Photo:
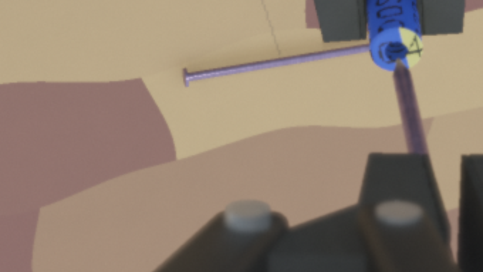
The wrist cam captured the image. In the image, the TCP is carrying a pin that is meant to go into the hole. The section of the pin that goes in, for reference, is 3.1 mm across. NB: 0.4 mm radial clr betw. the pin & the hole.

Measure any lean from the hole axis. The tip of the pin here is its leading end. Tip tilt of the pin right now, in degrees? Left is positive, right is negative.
+4°
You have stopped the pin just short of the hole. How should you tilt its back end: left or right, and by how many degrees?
Left, 4°
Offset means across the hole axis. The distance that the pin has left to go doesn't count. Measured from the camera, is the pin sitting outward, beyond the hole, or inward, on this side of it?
Inward
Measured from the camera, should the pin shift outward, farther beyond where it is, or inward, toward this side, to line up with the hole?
Outward
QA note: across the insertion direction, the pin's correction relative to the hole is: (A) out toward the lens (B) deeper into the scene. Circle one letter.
B
